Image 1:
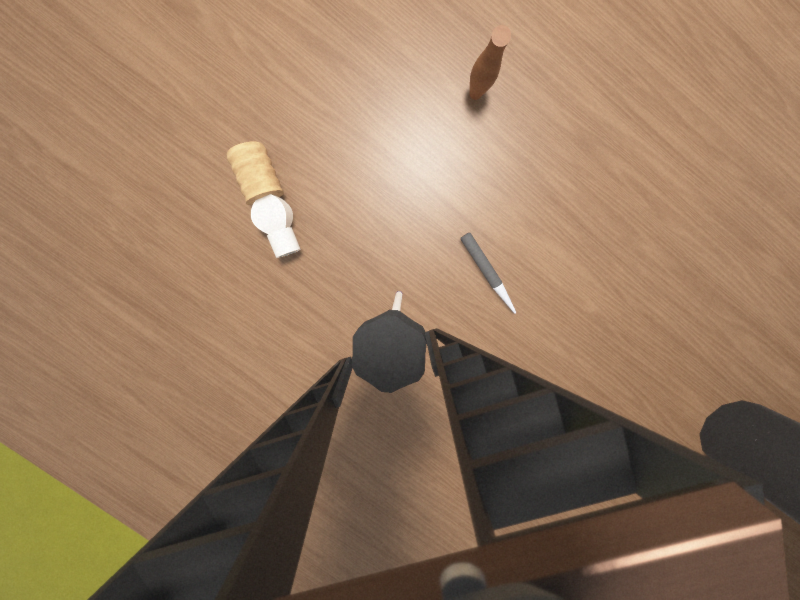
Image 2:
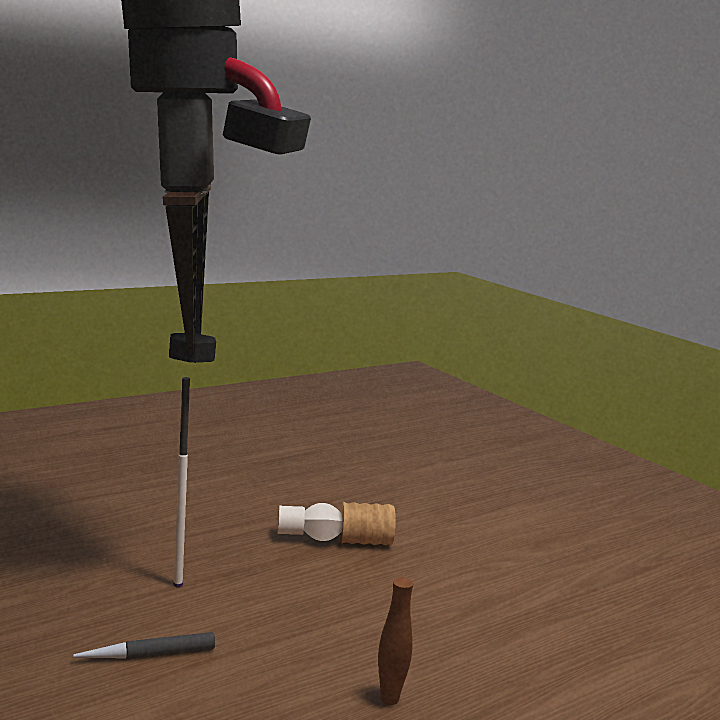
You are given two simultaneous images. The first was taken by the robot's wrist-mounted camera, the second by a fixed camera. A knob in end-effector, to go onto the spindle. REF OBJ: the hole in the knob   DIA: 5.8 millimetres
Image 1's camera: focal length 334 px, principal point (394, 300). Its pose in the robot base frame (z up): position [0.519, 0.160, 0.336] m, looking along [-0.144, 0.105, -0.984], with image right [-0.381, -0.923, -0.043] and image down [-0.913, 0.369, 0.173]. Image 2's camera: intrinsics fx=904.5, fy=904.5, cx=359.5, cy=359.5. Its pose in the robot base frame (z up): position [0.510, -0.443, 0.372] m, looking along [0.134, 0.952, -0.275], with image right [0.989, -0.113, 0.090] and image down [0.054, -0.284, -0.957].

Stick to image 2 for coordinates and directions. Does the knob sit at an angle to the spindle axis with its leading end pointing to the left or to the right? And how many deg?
left, 3 deg
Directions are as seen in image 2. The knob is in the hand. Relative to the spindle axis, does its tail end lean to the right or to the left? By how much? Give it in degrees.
right, 3 deg
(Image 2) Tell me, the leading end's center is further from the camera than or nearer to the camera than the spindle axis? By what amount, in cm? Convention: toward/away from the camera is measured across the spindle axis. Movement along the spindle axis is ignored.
nearer, 0.41 cm
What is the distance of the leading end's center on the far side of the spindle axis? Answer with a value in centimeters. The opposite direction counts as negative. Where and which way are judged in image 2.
-0.41
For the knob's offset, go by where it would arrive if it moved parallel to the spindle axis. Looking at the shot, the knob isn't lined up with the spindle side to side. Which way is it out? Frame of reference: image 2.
Right
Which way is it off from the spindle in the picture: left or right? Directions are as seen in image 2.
Right
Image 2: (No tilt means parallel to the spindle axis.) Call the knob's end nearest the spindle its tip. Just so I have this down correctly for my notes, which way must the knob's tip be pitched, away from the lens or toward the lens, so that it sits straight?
Away
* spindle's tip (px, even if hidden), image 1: (389, 343)
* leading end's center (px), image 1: (392, 345)
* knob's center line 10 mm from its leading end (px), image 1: (389, 352)
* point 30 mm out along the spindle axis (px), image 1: (385, 364)
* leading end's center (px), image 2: (191, 356)
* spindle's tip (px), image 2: (186, 378)
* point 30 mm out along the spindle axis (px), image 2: (187, 338)
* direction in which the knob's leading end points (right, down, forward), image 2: [-0.13, 0.97, 0.22]
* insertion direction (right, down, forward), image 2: [-0.09, 0.96, 0.28]
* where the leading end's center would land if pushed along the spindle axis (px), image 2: (190, 380)
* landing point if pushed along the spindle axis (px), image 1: (393, 335)
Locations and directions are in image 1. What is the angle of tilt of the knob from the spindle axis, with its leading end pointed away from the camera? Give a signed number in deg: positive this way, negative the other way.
+1
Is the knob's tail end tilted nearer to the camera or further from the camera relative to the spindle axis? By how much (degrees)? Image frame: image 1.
nearer, 1 deg
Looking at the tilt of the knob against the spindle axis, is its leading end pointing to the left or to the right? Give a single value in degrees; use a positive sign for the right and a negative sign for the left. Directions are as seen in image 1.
+4
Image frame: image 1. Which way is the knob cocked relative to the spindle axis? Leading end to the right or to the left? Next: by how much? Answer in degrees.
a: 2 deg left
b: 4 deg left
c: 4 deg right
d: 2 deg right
c
